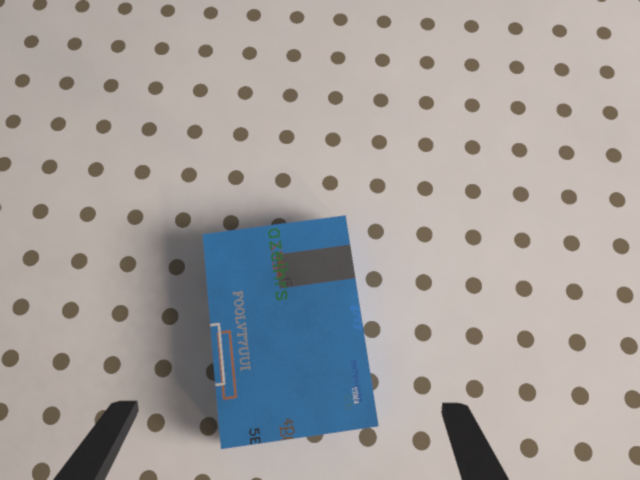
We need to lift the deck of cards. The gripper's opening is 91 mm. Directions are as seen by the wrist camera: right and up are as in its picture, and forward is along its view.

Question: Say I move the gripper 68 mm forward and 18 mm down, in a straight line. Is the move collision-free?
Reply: No.
